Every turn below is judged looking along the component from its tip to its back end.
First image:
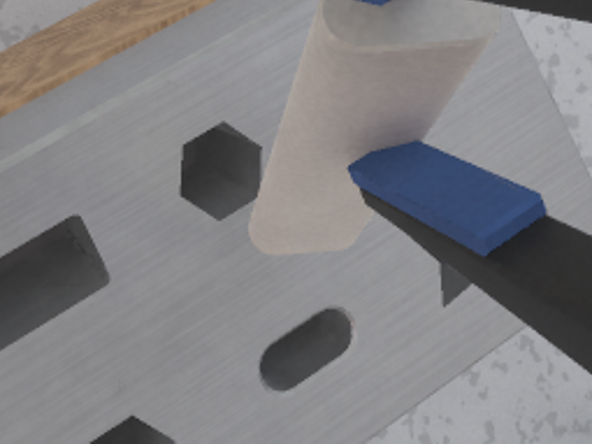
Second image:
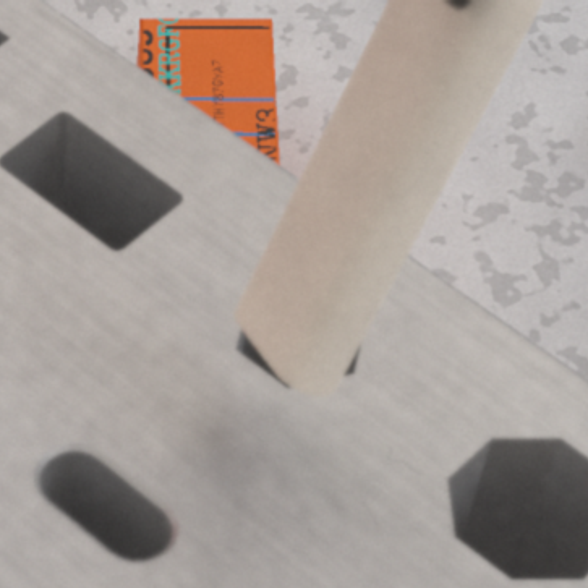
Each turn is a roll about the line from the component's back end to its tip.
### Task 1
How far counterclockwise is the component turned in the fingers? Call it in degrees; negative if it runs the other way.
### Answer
26
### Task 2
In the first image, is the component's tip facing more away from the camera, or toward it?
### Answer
Away
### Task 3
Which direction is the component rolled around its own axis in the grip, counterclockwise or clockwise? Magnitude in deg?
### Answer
Counterclockwise, 26°
